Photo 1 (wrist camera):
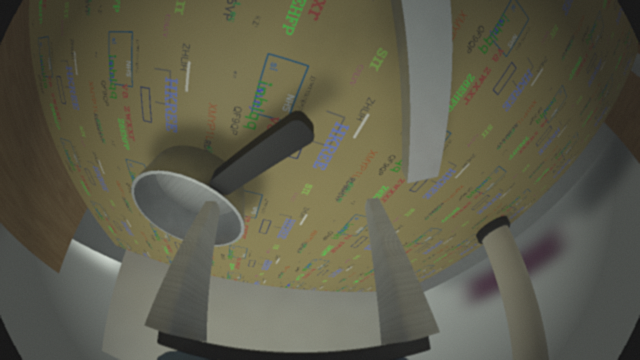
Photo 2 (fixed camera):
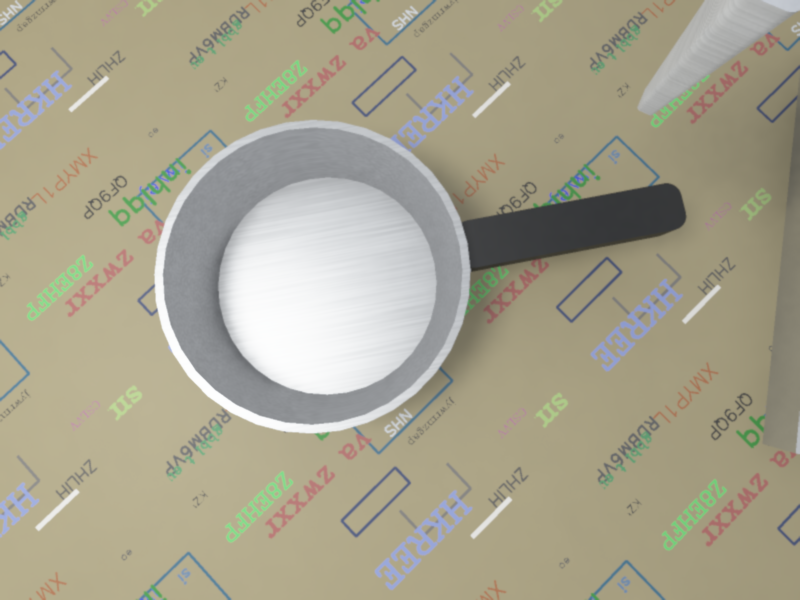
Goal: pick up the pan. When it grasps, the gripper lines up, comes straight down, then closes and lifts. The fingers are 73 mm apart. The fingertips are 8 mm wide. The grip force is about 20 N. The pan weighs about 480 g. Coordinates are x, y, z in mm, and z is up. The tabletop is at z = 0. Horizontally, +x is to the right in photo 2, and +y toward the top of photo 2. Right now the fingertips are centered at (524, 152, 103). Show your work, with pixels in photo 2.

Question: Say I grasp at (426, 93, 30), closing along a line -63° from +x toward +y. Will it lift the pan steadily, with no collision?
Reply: Open fingertips: (409, 264) and (481, 402)
Their height above the table: 30 mm
Way in: clear.
The fingers overlap it by 17 mm from their tips.
Width at the pads: 15 mm
Once gripped, the pads press on it about 30° from head-on.
Weight: about 480 g
Center of mass: (337, 278), 61 mm horizontally from the middle of where it's gripped
That's more twist than the pads can resist.
Answer: No
